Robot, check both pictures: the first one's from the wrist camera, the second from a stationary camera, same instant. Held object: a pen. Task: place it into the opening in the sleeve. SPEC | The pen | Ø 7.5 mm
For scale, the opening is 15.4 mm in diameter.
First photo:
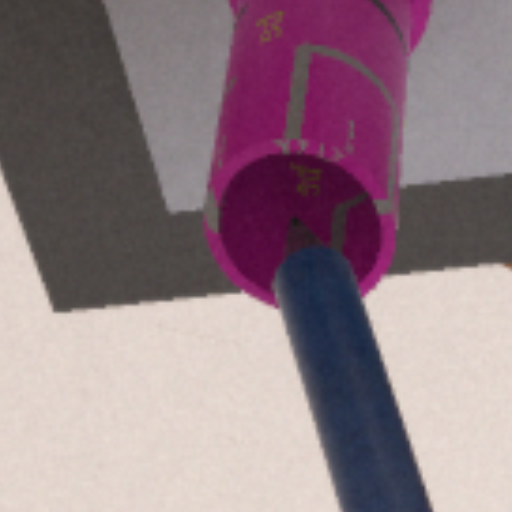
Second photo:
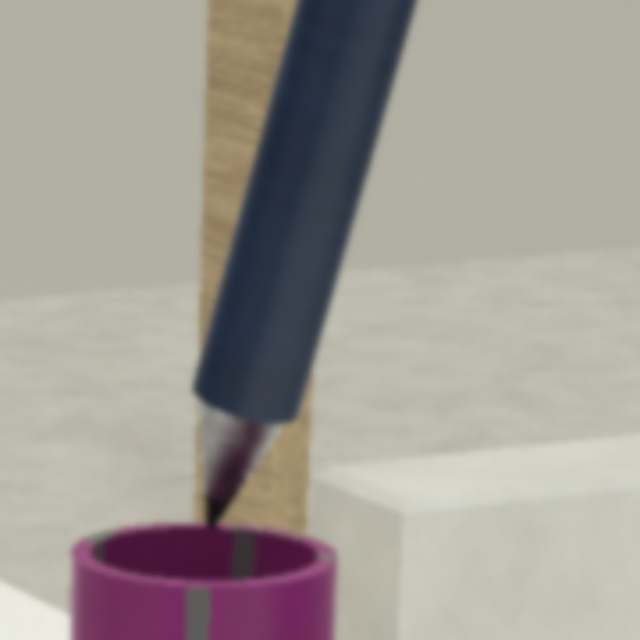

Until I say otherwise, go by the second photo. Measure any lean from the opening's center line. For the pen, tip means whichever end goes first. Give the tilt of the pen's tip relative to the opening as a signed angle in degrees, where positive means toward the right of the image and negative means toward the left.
-13.2°
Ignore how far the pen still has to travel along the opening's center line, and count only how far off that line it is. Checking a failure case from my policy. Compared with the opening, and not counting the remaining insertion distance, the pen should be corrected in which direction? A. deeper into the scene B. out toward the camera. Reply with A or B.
B
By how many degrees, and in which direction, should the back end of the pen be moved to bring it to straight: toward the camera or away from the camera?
8.3°, away from the camera
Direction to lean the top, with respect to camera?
Away from the camera.
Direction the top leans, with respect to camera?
Toward the camera.
